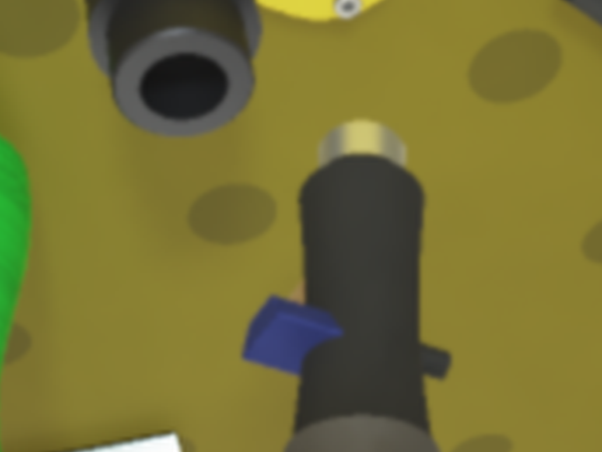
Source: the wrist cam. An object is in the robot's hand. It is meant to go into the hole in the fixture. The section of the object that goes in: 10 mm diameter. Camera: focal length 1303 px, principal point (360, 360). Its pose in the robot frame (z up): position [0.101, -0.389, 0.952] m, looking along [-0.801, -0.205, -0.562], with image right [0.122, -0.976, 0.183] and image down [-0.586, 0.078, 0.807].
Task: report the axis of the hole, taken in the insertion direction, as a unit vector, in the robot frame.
[0.00, 0.00, -1.00]
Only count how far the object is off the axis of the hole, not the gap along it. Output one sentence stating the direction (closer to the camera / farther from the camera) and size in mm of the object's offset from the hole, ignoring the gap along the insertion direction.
The object is 8 mm farther from the camera.
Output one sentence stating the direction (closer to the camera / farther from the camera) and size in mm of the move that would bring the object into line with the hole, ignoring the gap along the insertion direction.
Move it 8 mm closer to the camera.
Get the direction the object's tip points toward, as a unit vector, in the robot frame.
[0.02, -0.18, -0.98]
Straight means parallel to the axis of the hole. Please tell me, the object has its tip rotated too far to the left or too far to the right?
Too far to the right.
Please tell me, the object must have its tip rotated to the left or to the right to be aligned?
To the left.
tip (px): (361, 150)
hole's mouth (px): (184, 87)
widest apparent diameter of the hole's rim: 90 px
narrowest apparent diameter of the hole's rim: 67 px
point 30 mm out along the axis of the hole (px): (215, 292)
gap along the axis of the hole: 7 mm
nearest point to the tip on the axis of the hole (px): (191, 133)
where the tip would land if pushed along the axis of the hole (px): (350, 106)
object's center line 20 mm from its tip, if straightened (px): (395, 283)
